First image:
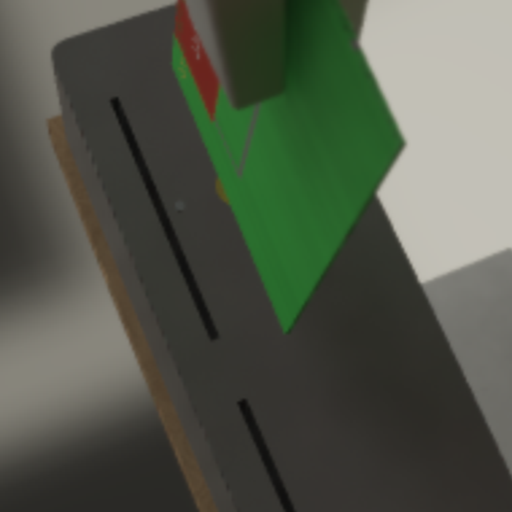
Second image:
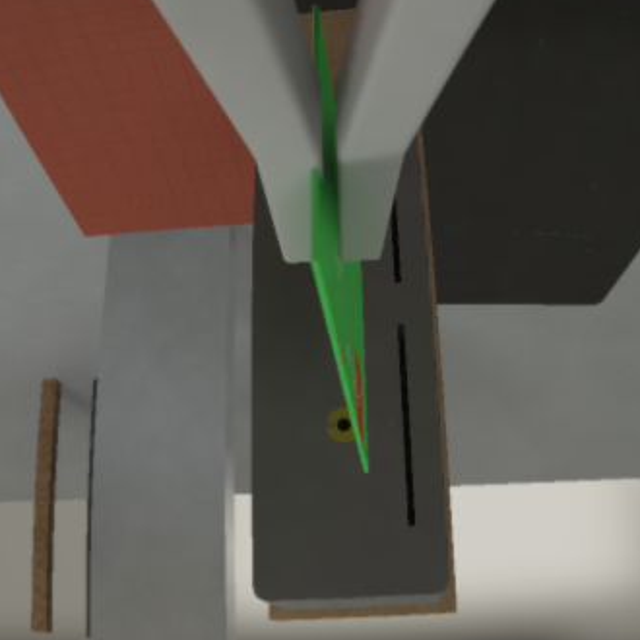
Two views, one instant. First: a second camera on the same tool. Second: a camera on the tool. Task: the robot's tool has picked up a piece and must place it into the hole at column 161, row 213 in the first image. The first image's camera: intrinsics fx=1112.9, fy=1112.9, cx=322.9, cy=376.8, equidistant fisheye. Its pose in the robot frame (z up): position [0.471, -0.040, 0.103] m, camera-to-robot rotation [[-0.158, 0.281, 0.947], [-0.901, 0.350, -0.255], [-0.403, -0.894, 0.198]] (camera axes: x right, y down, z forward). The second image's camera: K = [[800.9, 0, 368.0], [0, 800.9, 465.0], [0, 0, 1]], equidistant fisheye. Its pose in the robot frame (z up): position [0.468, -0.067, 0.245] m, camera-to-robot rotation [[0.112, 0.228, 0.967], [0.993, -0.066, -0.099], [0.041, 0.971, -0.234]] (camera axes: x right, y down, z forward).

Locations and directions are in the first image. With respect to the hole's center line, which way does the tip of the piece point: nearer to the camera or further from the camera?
Further
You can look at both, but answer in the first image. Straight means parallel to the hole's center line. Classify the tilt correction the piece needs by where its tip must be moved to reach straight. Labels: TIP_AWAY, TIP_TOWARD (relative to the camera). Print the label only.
TIP_TOWARD
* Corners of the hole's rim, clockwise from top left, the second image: x=397, y=325, x=404, y=325, x=415, y=523, x=407, y=524
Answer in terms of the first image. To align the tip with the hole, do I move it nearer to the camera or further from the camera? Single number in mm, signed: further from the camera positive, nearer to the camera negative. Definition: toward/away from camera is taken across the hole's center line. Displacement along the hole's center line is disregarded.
4.4
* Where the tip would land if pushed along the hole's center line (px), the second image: x=368, y=390
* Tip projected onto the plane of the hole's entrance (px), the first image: x=224, y=235
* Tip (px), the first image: x=228, y=194
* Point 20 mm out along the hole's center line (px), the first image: x=160, y=167
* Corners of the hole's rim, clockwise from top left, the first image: x=110, y=101, x=118, y=98, x=219, y=335, x=209, y=338
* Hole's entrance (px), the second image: x=406, y=421
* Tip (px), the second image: x=362, y=365
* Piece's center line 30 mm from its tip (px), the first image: x=244, y=127
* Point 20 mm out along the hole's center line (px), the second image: x=403, y=396
